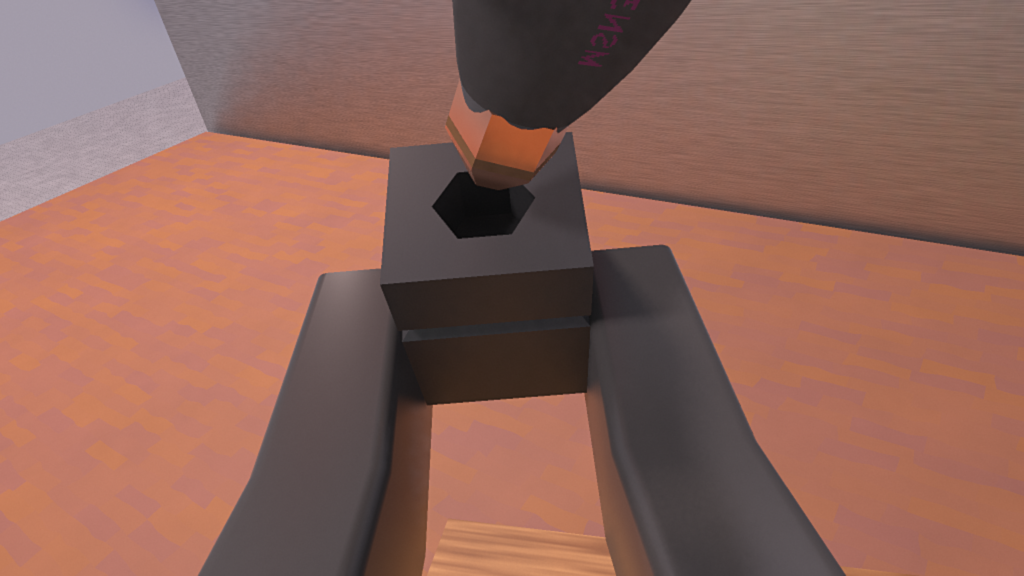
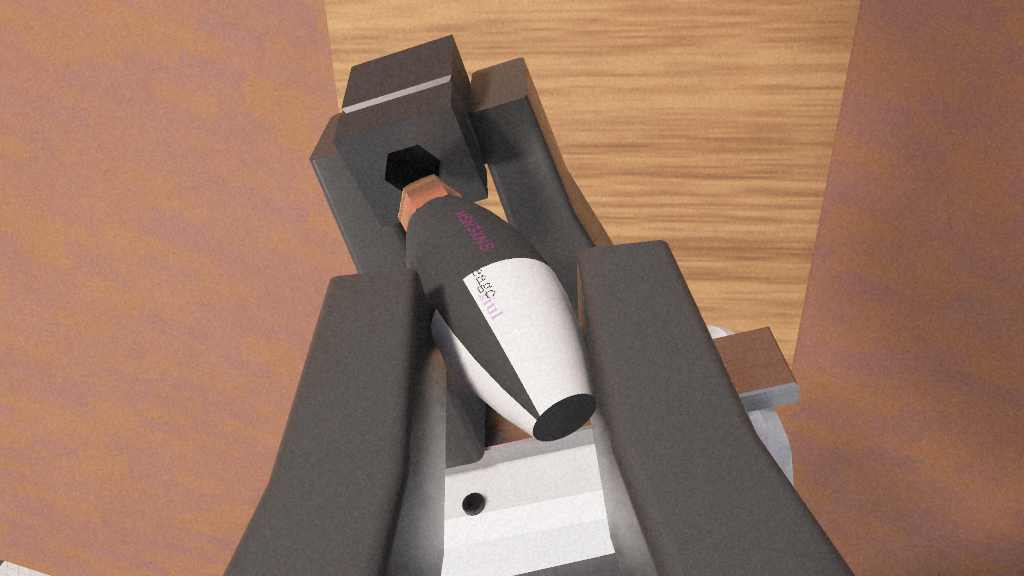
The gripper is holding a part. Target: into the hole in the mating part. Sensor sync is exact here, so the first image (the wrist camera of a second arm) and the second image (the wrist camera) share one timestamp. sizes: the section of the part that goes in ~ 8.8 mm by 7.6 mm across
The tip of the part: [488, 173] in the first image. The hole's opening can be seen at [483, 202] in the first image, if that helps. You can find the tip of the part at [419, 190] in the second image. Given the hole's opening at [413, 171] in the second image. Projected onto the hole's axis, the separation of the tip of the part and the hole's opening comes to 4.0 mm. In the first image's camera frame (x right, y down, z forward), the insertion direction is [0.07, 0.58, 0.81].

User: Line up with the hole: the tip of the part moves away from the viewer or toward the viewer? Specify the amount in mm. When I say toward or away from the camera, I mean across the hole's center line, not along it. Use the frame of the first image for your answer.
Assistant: 0.7 mm away

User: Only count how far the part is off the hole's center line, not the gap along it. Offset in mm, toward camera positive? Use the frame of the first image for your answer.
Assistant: 0.7 mm

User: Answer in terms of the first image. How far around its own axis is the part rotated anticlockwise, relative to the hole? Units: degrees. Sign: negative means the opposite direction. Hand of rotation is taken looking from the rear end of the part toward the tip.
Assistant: -4

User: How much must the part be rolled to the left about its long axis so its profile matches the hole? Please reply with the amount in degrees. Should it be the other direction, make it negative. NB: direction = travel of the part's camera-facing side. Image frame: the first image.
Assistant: -4

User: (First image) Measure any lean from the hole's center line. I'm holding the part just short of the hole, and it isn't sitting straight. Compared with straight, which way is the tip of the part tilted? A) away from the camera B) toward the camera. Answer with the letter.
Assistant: A

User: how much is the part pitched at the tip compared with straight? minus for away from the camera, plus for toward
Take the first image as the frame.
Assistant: -4°

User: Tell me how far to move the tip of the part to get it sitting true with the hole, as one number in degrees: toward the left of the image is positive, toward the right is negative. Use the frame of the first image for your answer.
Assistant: -21°

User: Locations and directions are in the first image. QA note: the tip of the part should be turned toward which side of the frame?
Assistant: Right
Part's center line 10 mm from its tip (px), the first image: [527, 75]
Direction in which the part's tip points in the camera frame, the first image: [-0.30, 0.54, 0.78]
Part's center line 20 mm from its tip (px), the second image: [472, 272]
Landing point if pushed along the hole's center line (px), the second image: [420, 173]
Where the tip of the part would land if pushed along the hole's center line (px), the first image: [492, 206]

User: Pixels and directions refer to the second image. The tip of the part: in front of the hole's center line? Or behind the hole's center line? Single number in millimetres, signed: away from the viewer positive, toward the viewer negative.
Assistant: 0.2
